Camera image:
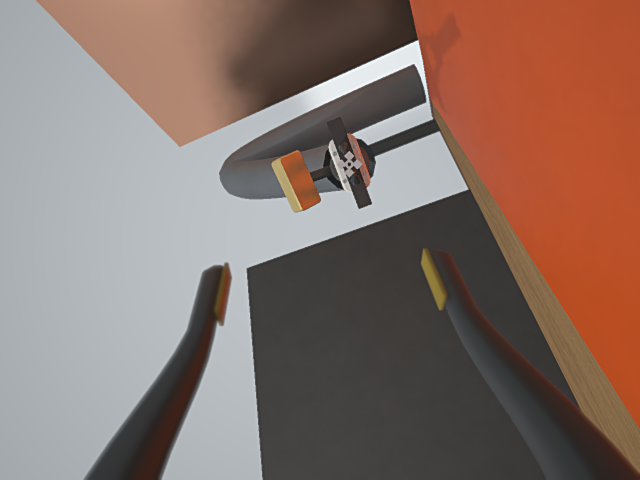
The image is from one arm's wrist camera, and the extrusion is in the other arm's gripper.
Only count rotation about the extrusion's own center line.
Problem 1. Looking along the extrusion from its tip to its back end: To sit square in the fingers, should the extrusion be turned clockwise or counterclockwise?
Clockwise
